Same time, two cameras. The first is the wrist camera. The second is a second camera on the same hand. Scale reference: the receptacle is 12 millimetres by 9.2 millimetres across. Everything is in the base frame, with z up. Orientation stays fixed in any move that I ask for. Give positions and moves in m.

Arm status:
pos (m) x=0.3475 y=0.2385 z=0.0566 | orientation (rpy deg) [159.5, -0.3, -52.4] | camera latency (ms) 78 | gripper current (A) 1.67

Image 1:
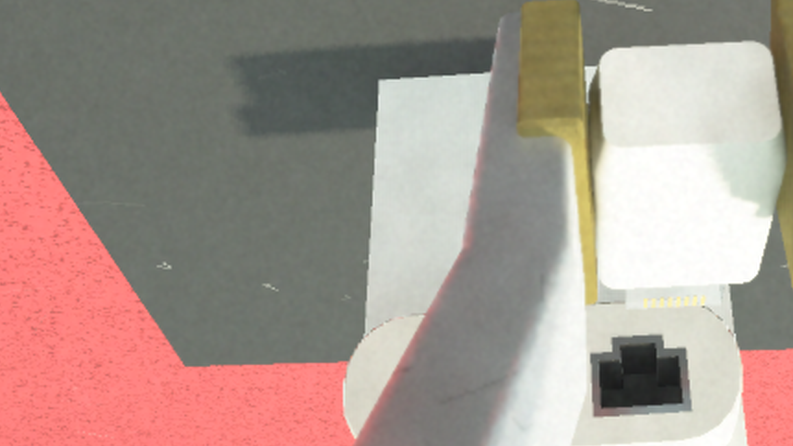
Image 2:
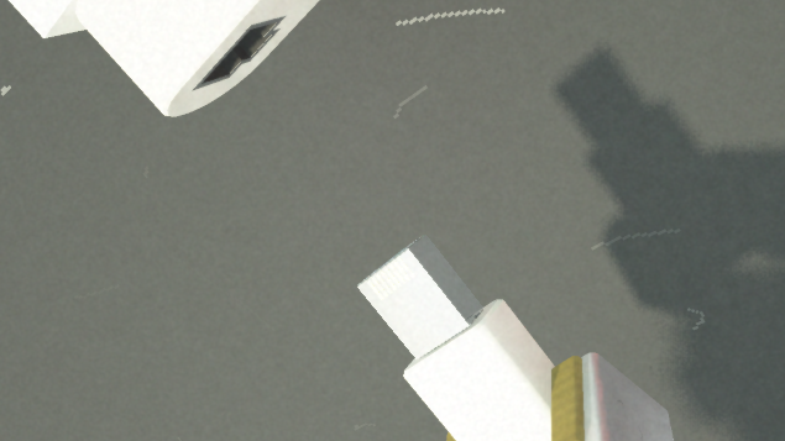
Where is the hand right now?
x=0.3475 y=0.2385 z=0.0566

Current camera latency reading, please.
78 ms
